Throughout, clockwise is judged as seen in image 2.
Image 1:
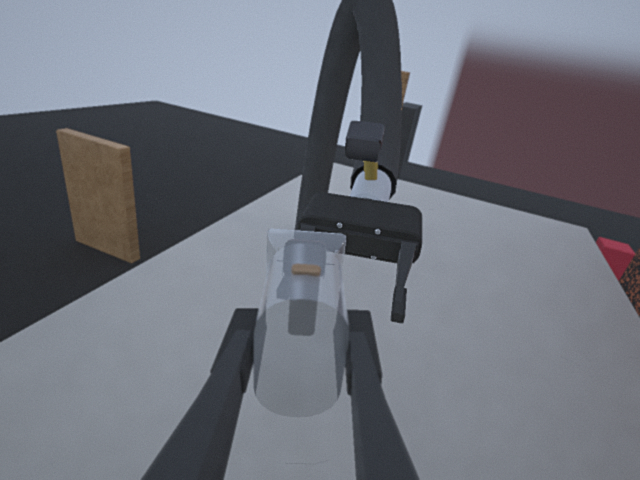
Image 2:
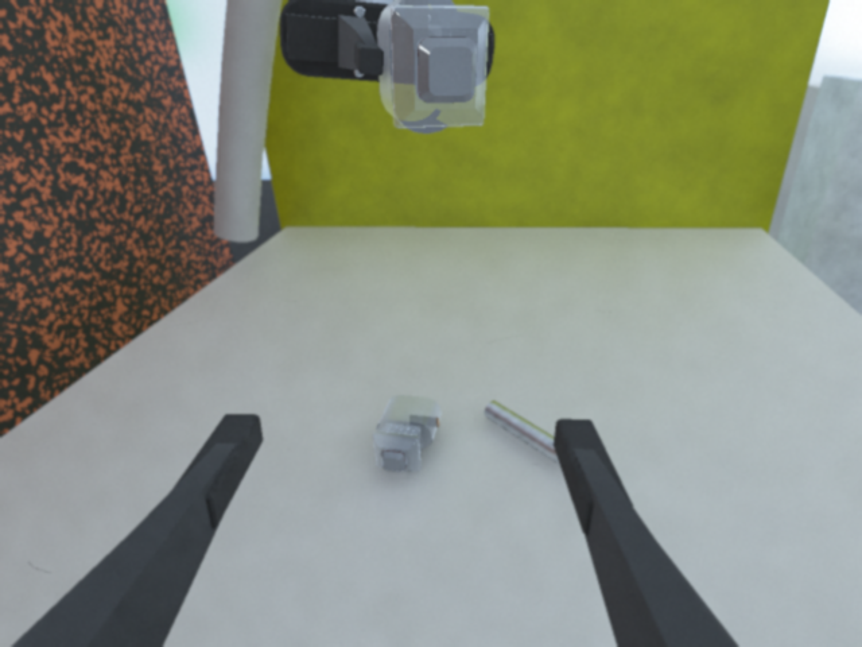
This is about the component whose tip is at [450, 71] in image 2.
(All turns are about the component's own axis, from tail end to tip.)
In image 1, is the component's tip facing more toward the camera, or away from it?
away
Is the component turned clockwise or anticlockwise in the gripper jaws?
anticlockwise
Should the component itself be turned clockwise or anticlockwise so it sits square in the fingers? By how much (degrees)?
clockwise, 5°
